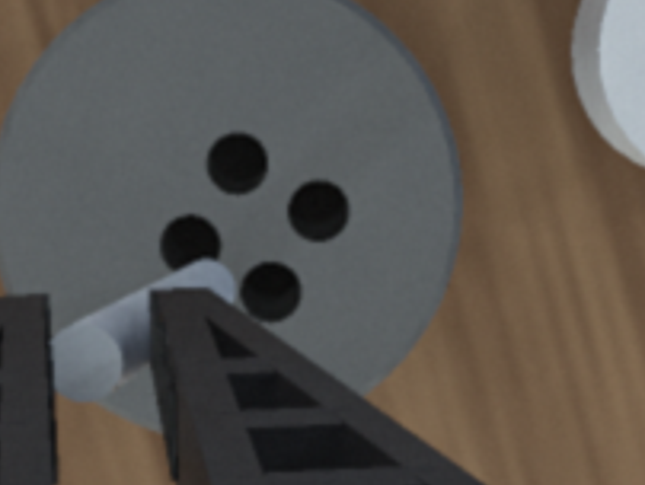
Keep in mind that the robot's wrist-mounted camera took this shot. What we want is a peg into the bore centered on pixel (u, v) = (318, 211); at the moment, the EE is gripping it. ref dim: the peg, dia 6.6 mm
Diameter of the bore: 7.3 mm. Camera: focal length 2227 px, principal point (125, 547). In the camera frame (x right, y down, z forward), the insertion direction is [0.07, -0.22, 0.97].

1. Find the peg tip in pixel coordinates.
(206, 289)

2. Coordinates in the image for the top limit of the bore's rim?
(319, 179)

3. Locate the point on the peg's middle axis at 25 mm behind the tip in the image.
(172, 309)

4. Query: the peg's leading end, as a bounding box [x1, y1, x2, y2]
[178, 260, 234, 317]

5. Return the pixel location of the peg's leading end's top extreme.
(207, 260)

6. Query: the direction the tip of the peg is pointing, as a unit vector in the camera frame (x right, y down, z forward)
[0.18, -0.20, 0.96]

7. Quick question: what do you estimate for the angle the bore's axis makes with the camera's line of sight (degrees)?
4

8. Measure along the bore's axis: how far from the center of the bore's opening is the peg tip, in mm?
Hard to tell when looking along the axis: probably 0 to 12 mm. A side view would help.

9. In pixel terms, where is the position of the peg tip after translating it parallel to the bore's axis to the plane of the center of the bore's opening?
(208, 282)

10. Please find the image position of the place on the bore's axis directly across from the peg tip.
(319, 215)

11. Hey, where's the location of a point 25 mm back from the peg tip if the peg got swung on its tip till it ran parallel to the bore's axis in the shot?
(199, 314)

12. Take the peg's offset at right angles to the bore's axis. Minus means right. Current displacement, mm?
12.8 mm

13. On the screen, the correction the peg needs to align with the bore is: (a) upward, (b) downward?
(a) upward

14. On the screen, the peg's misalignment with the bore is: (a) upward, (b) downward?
(b) downward

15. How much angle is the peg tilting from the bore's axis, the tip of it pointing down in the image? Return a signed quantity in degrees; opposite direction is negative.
1

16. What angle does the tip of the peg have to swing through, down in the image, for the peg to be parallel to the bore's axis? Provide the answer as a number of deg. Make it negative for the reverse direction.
-1

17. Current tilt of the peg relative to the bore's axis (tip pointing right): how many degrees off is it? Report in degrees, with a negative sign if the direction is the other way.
6

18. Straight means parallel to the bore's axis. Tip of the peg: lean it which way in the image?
Left
